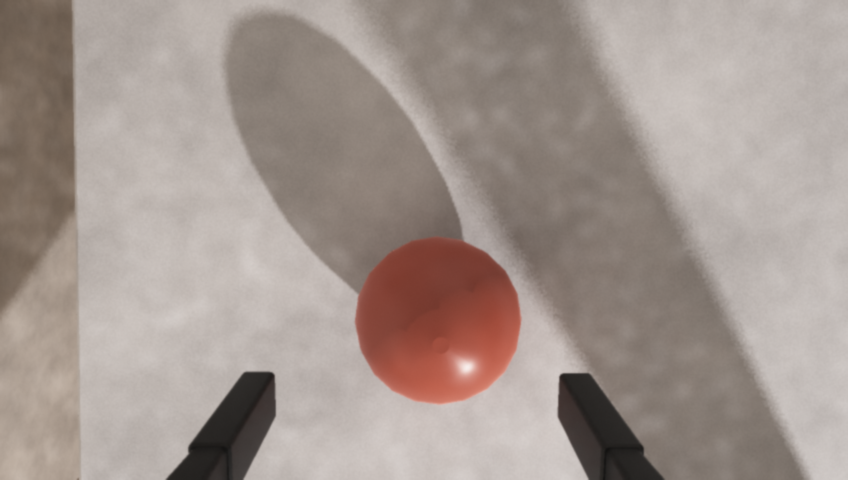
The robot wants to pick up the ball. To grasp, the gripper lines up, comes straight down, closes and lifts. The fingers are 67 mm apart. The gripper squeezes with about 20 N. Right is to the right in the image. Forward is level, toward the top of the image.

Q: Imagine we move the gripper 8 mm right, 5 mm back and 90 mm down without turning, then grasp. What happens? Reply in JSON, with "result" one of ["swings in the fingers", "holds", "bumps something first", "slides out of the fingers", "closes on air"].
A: {"result": "holds"}
